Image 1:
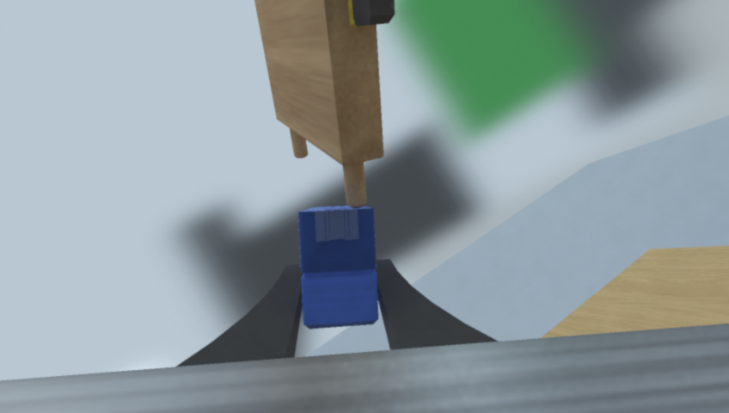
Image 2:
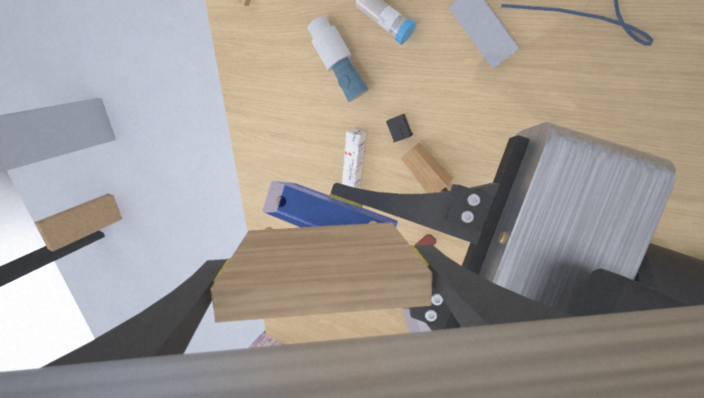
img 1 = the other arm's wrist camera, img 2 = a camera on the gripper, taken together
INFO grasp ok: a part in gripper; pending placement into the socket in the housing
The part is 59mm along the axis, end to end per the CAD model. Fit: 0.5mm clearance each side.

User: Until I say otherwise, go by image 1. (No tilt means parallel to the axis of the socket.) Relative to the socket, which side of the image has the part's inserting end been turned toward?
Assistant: Right
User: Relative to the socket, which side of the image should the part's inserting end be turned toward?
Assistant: Left
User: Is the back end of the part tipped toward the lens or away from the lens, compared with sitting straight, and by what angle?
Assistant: Toward the lens, 25°
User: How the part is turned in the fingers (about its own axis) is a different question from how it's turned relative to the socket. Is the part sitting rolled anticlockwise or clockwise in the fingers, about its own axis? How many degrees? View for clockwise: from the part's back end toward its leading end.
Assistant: 0°
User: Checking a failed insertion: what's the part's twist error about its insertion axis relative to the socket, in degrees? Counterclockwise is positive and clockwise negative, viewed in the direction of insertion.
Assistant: 20°
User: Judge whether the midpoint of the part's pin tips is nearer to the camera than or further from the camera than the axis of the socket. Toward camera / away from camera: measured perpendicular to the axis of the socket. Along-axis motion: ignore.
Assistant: nearer
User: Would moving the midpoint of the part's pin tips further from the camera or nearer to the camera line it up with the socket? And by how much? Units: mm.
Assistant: 4.2 mm further
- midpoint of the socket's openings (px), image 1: (336, 207)
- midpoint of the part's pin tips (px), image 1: (324, 176)
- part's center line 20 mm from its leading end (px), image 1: (313, 99)
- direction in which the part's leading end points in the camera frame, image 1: [0.08, 0.89, 0.44]
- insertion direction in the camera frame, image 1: [0.04, 1.00, 0.02]
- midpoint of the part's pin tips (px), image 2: (321, 228)
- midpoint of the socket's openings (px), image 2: (322, 217)
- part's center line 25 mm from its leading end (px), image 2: (322, 250)
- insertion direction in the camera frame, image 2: [0.28, 0.00, 0.96]
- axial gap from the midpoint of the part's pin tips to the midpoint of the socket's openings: 8.6 mm
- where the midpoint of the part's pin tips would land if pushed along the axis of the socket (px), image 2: (328, 227)
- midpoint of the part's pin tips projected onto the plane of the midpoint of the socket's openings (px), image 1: (325, 208)
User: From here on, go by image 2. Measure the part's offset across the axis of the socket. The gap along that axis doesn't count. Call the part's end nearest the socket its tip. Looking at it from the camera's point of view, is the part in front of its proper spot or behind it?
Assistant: front
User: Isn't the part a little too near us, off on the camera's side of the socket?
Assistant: Yes
